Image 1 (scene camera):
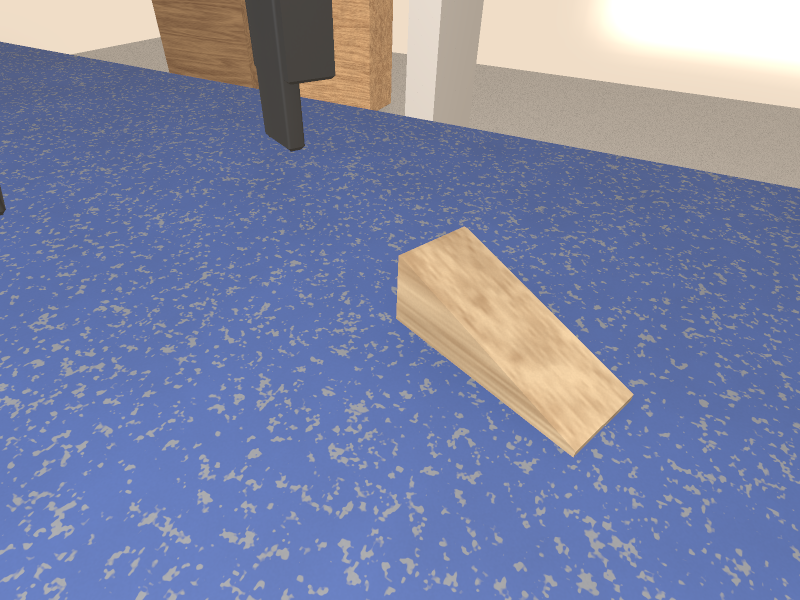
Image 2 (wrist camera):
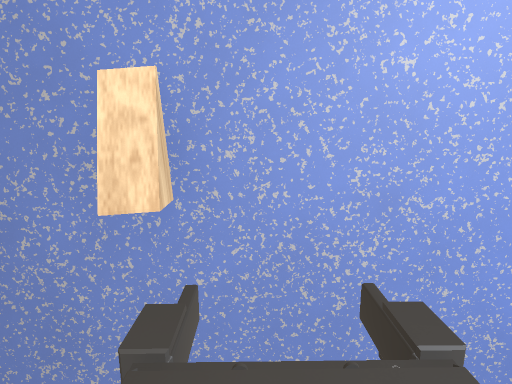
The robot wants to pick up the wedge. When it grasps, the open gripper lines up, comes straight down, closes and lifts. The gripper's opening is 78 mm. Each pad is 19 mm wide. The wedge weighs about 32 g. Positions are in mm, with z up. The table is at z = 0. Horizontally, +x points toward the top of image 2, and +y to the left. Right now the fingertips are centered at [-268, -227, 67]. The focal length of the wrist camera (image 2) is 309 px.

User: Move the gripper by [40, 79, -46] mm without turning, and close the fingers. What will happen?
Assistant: It's held firmly, and lifts cleanly.

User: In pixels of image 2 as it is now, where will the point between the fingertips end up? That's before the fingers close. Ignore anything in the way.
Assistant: [143, 200]

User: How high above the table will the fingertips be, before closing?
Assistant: 21 mm

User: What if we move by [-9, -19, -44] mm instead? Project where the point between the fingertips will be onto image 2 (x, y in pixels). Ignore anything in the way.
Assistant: [302, 276]

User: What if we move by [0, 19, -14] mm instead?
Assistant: [240, 286]
